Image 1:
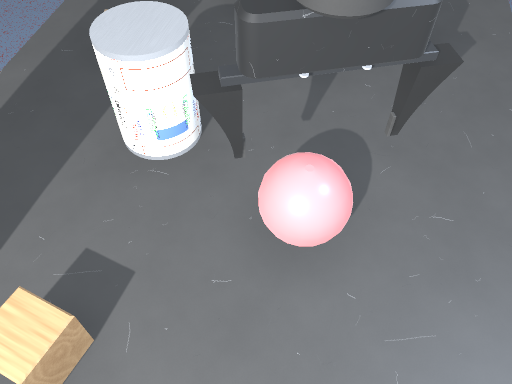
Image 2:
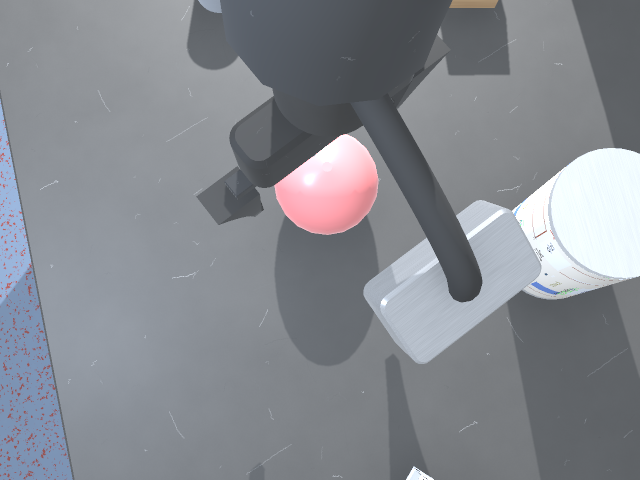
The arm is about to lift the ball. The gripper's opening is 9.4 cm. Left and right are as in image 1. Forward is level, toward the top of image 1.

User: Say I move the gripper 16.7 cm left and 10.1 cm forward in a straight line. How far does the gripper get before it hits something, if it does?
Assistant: About 16.2 cm
